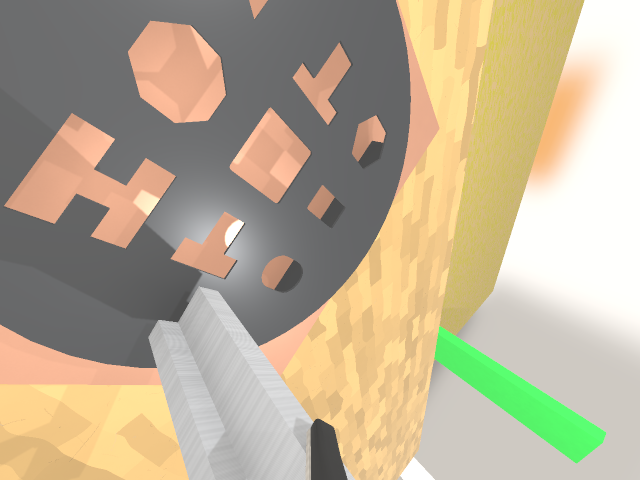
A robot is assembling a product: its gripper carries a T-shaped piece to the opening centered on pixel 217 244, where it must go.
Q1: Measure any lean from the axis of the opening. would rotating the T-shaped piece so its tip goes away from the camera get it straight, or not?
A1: no
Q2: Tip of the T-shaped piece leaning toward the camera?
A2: No
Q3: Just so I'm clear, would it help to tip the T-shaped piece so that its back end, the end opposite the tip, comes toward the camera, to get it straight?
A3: No
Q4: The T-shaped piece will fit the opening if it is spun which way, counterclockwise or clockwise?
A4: clockwise
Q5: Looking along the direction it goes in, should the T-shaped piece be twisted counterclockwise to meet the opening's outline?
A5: No.
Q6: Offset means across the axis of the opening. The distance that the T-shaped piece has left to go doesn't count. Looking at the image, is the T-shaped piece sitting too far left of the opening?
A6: Yes
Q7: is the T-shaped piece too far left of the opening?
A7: yes
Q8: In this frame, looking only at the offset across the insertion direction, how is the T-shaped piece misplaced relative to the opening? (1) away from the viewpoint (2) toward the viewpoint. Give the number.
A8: 1
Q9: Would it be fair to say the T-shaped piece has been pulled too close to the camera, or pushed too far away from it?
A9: pushed
